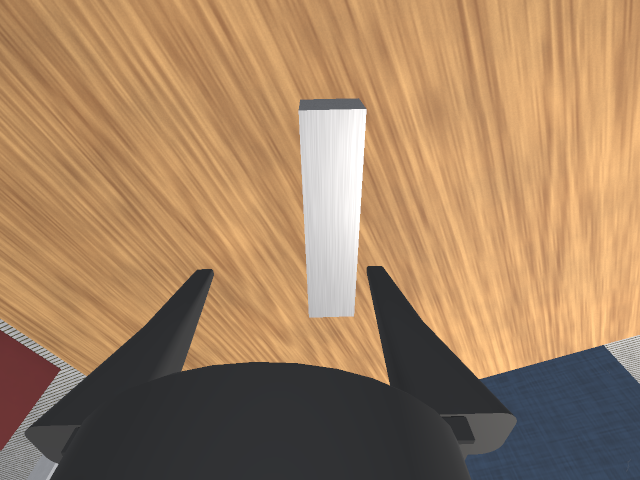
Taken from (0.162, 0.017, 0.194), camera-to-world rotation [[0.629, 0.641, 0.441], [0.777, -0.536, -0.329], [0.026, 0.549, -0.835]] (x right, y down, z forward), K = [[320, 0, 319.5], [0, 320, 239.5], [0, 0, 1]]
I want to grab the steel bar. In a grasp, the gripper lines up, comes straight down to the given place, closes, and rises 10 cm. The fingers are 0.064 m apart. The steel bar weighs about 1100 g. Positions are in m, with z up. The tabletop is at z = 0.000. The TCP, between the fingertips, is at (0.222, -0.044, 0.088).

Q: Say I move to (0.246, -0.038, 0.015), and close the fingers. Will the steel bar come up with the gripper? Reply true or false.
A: true

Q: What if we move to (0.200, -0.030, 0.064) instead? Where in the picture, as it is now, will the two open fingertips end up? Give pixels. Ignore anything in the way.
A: (208, 190) and (355, 188)

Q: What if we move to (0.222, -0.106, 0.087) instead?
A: (129, 334) and (261, 331)

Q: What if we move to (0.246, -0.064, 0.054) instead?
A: (238, 277) and (352, 274)

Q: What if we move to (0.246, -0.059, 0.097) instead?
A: (227, 333) and (371, 330)
